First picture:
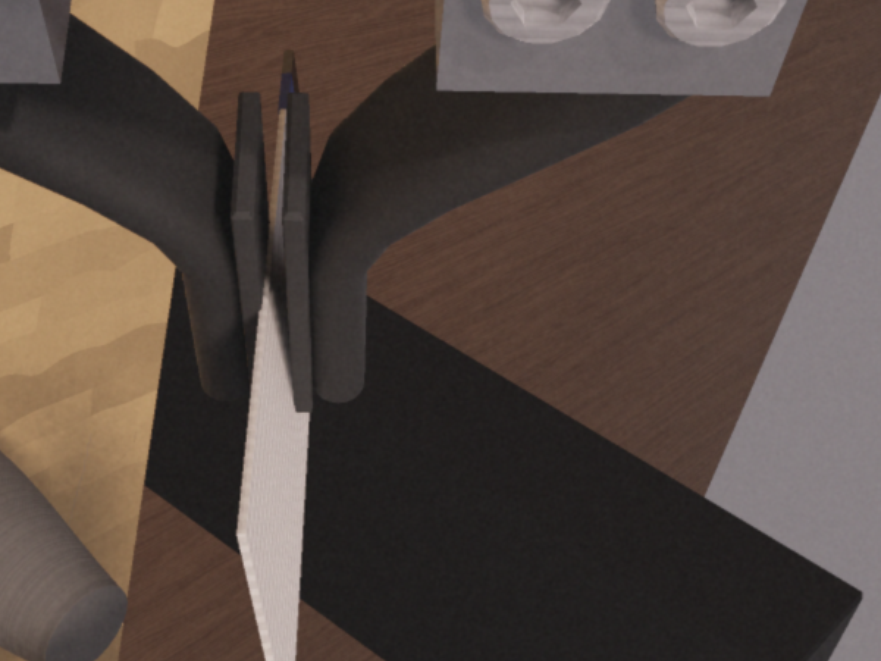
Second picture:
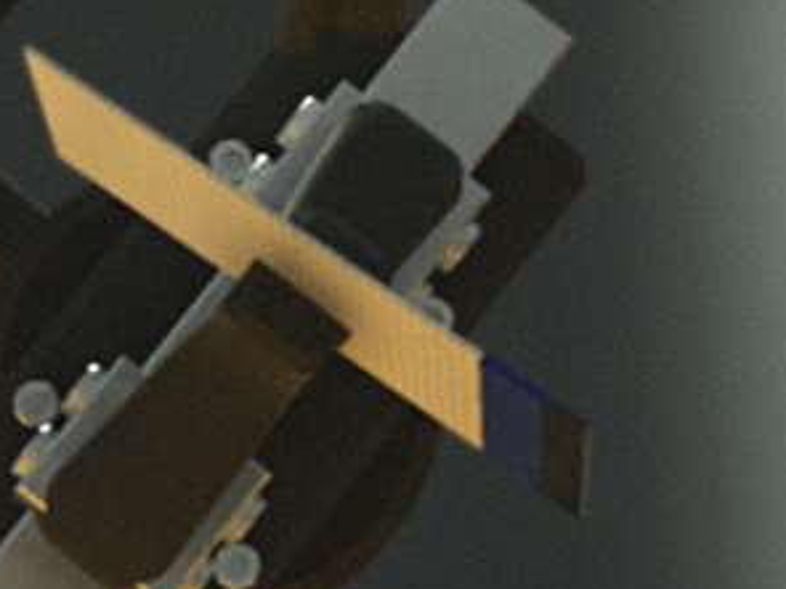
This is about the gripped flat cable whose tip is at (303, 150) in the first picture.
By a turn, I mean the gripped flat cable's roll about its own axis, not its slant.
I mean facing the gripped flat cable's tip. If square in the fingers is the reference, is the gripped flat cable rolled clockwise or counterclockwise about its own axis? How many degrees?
6 degrees clockwise

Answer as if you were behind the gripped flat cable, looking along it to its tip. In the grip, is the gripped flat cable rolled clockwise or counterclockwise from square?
counterclockwise

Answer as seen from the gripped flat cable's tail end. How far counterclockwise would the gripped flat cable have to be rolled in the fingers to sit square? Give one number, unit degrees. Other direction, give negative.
-6

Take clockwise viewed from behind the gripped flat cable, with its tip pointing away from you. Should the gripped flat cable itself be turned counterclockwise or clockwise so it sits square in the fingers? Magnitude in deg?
6 degrees clockwise
